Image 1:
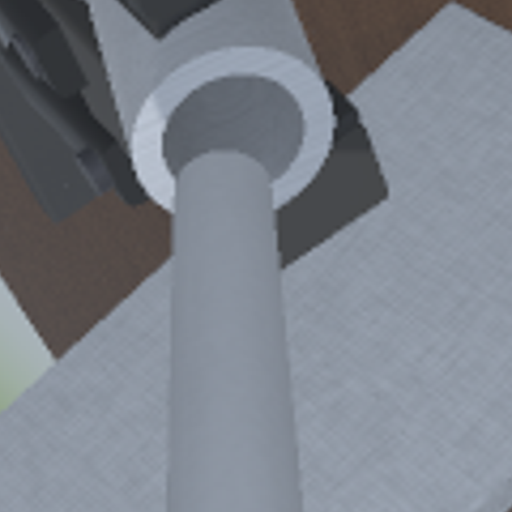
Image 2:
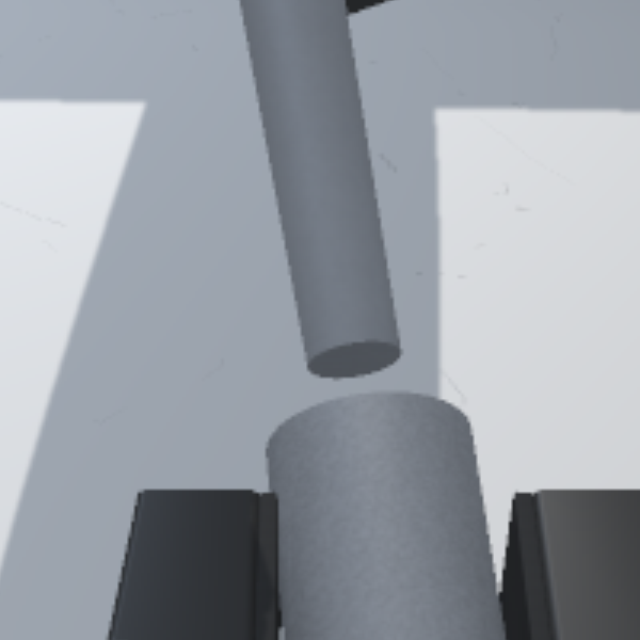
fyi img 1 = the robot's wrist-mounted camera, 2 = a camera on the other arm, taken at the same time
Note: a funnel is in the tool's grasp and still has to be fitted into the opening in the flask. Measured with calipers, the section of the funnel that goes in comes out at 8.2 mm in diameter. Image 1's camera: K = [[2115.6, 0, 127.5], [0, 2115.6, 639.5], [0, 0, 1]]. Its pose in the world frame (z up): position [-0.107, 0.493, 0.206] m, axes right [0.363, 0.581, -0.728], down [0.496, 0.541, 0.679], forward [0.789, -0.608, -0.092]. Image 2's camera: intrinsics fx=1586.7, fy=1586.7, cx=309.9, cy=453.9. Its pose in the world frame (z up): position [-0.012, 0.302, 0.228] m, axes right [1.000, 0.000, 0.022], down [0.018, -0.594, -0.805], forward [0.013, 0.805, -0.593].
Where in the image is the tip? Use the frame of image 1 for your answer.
[223, 191]

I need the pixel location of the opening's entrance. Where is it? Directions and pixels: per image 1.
[233, 138]

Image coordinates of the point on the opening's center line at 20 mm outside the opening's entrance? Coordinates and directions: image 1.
[295, 320]

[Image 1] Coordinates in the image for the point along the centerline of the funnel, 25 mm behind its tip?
[232, 445]

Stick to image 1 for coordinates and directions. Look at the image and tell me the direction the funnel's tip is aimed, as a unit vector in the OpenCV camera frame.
[0.01, -0.74, 0.67]

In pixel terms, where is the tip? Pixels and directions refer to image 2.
[354, 360]

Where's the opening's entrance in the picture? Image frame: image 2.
[368, 443]

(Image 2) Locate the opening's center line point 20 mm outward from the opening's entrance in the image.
[338, 206]

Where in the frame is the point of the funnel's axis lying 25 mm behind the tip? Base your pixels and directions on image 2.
[300, 49]

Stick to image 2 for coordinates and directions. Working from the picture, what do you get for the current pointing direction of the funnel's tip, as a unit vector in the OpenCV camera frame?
[0.15, 0.94, -0.31]

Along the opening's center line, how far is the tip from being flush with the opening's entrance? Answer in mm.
5.6 mm

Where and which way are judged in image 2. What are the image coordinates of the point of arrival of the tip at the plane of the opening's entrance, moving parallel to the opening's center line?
[363, 431]

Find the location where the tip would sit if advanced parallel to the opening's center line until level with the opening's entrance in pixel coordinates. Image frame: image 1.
[207, 143]

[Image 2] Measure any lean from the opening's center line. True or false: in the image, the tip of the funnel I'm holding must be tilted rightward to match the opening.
False

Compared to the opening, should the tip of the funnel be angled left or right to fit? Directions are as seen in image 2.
Left.

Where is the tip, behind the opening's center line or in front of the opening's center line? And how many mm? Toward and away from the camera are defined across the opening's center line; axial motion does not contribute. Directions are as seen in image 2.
In front, 1.8 mm

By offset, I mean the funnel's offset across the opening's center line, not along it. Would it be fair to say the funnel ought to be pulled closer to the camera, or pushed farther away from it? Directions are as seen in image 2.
pushed

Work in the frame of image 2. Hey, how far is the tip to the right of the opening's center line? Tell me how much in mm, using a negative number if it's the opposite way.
-0.3

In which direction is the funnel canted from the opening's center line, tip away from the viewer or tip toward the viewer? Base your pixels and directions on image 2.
Away
